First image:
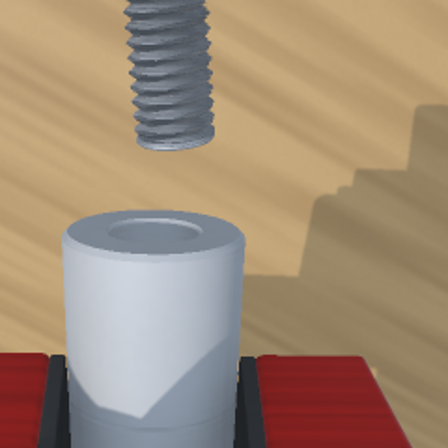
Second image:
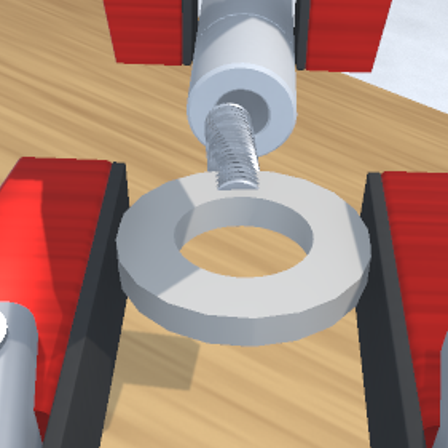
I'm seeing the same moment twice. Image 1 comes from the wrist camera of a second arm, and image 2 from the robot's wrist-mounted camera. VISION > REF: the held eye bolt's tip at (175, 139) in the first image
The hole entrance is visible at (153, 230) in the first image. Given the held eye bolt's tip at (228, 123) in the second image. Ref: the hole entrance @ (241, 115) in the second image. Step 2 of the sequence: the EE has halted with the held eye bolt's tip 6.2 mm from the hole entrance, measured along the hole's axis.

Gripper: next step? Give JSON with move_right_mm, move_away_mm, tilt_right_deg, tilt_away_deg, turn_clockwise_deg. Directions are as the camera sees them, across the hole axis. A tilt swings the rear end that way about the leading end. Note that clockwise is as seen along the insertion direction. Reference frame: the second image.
{"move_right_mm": 1.4, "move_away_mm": 2.8, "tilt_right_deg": -5, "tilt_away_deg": 6, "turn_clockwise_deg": 0}
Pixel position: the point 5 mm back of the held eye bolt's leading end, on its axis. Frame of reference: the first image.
(169, 50)
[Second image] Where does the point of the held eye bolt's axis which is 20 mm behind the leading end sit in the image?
(241, 234)
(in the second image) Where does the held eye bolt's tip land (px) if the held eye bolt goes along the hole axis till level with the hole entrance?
(230, 92)
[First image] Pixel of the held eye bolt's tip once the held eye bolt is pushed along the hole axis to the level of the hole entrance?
(173, 241)
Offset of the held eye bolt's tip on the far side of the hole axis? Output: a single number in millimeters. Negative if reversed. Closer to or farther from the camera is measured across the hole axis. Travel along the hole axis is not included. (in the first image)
-3
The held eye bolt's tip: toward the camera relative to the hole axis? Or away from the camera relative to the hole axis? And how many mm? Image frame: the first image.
3 mm toward
